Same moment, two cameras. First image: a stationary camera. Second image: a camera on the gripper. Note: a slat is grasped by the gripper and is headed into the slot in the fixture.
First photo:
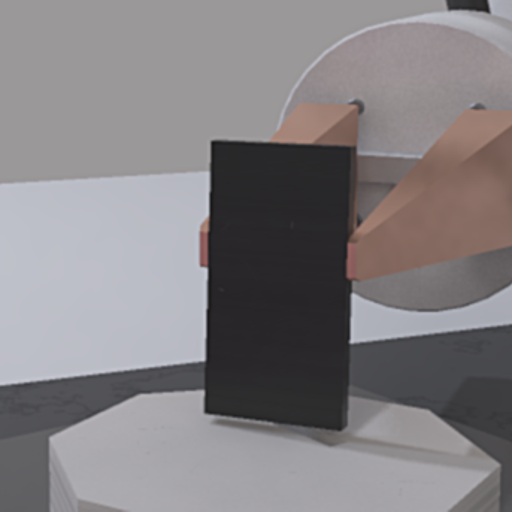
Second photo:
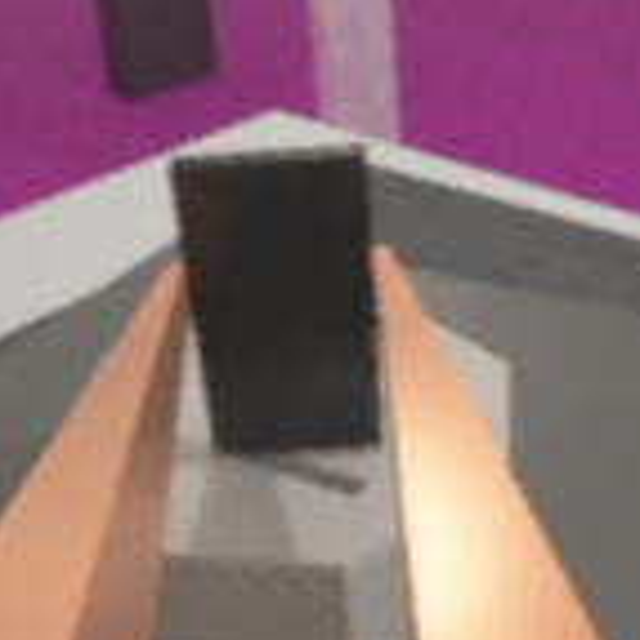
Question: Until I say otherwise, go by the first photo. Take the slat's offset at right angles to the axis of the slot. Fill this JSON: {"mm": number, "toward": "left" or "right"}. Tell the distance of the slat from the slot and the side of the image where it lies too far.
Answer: {"mm": 3.1, "toward": "left"}

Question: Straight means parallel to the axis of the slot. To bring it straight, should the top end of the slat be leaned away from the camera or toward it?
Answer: Lean it 5 degrees toward the camera.

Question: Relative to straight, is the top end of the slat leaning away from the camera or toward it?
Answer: It leans 5 degrees away from the camera.

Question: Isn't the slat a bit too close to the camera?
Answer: Yes

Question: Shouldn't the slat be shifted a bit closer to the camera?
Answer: No
